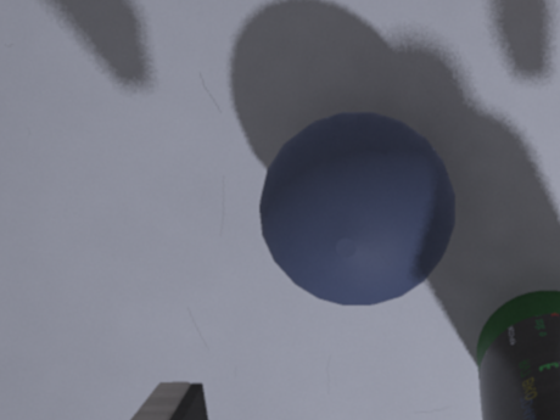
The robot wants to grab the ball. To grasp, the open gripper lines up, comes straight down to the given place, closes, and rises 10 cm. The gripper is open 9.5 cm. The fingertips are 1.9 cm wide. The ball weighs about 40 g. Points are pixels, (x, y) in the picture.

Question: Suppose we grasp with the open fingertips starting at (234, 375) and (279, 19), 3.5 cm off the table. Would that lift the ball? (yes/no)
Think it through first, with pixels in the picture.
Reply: Way in: clear.
The fingers overlap it by 1.0 cm from their tips.
They meet a corner or a slope.
That's too steep for friction to hold.
Answer: no
